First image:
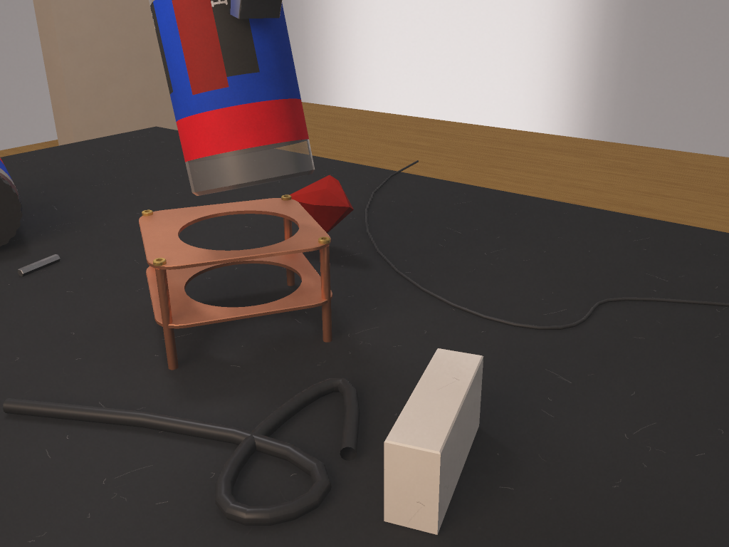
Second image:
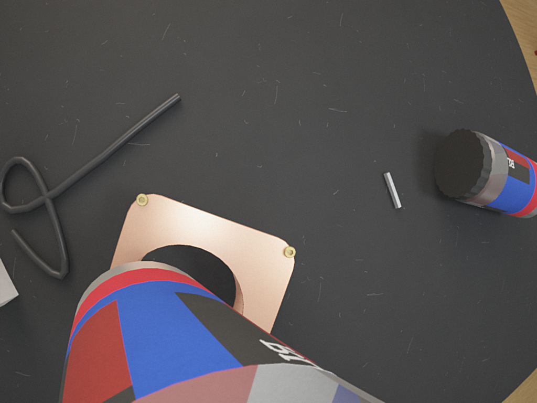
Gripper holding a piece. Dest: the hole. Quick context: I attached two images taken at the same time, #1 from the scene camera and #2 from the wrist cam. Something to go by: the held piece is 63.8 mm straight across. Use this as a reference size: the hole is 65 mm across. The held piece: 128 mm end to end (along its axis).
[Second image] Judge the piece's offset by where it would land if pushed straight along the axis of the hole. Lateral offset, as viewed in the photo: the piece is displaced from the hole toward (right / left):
Left

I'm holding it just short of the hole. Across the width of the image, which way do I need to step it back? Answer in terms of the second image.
To the right.

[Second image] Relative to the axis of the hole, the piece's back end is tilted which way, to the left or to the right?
Right

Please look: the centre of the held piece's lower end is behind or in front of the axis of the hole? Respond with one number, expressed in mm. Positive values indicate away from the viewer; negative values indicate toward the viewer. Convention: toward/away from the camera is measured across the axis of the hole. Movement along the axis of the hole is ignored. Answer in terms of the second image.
8

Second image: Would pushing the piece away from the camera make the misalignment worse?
Yes

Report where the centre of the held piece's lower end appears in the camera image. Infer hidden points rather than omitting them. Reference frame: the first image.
(254, 184)

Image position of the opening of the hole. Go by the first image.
(239, 228)

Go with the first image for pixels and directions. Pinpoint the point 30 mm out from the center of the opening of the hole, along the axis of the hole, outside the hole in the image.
(234, 175)

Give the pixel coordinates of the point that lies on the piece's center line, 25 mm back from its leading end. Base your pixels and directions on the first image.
(244, 136)

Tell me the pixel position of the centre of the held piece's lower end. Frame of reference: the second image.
(146, 331)

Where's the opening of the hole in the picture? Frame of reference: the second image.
(181, 306)

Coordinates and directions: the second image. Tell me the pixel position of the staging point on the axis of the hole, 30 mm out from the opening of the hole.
(178, 327)

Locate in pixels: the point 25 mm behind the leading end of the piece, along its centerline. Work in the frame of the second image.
(156, 356)

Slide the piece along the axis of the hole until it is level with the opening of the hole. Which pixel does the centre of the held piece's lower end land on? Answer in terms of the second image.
(154, 312)

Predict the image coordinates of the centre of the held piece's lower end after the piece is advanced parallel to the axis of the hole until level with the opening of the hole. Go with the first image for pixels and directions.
(258, 234)

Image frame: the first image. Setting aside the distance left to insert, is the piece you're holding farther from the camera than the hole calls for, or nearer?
Nearer

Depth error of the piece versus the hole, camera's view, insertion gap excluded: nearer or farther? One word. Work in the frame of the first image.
nearer
